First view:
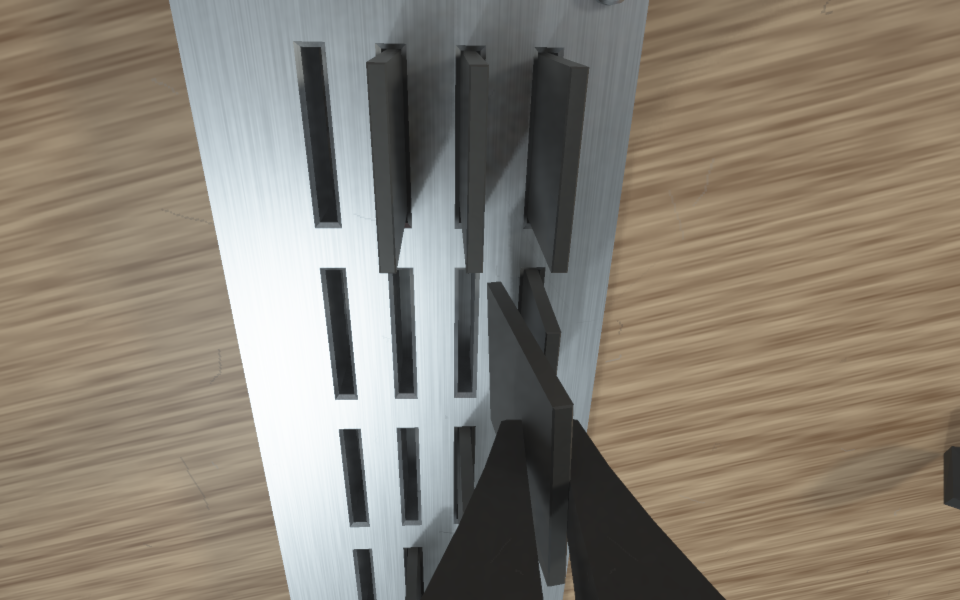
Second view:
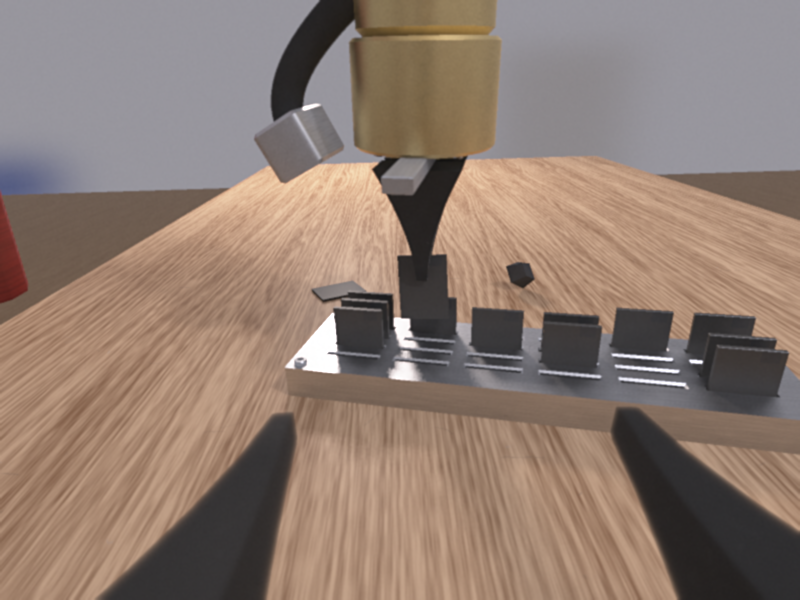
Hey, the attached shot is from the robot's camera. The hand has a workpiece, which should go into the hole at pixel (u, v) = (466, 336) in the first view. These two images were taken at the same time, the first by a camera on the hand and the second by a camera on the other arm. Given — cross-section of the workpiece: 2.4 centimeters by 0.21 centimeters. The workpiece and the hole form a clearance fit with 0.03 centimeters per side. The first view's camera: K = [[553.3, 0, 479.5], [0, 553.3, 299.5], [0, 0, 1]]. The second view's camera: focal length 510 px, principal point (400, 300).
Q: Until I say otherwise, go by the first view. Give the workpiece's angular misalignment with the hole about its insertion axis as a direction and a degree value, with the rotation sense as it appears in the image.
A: anticlockwise 2.8 deg

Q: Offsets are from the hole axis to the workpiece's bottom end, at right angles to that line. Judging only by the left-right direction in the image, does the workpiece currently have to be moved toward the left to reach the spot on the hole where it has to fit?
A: Yes

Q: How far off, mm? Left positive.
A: -4.4 mm

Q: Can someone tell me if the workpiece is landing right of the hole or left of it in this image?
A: It's landing right of it.

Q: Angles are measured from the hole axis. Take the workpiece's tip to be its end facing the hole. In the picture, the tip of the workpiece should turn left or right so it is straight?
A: right

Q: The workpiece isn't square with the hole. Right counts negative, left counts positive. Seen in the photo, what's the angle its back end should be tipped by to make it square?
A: 7.3°

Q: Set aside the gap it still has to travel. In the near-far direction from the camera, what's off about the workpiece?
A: It's too near the camera.

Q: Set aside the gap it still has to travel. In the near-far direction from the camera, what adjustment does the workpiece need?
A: Move it farther from the camera.

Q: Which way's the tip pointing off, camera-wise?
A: Away from the camera.

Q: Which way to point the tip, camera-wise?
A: Toward the camera.

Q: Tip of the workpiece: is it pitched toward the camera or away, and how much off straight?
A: Away, 2.6°
